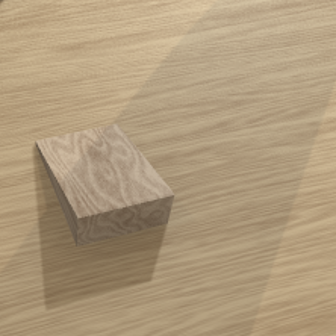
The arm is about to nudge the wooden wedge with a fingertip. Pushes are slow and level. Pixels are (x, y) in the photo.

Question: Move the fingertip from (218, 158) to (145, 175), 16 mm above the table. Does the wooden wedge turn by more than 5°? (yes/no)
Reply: no
